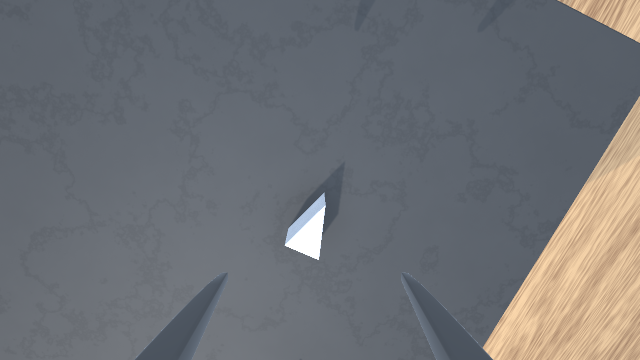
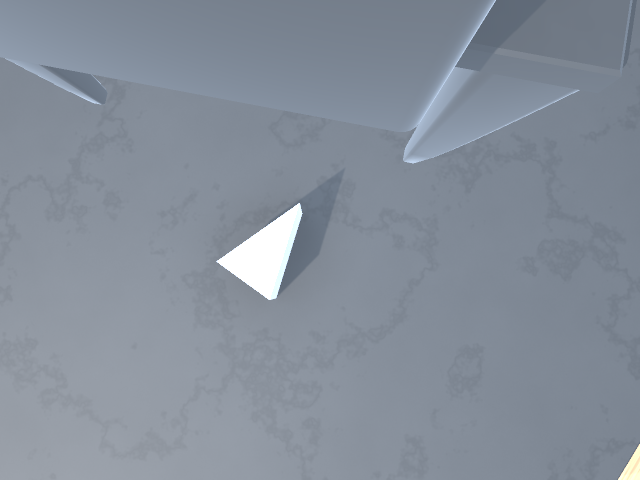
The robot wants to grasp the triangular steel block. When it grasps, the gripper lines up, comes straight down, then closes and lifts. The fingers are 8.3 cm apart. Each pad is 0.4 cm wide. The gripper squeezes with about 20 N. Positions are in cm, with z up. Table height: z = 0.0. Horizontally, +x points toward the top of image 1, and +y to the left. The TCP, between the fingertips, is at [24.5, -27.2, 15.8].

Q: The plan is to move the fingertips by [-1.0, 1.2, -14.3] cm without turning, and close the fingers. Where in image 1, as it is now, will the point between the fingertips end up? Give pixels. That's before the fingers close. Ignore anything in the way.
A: [301, 205]

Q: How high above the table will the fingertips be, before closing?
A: 1.5 cm

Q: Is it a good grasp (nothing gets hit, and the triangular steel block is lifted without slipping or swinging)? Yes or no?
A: Yes

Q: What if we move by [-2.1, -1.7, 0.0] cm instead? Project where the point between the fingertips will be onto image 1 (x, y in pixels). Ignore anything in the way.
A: [350, 314]

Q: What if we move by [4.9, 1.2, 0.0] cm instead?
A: [288, 176]
